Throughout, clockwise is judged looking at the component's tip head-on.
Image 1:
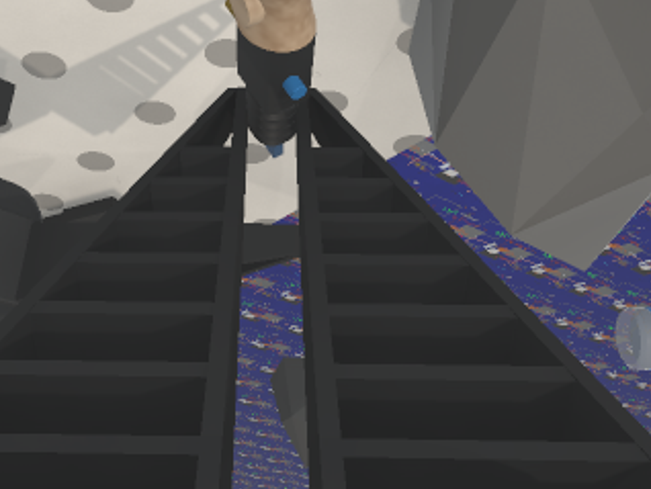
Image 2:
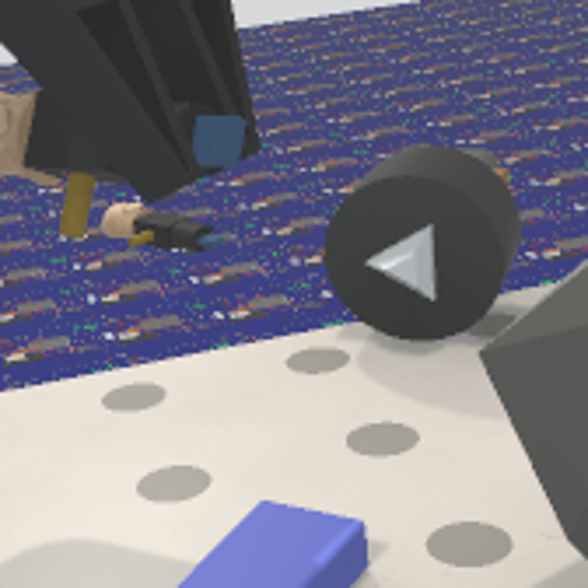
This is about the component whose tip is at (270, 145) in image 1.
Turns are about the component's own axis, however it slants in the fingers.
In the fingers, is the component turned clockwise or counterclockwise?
Clockwise
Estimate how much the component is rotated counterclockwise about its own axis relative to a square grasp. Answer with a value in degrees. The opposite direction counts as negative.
-30
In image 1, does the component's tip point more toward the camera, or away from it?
Away
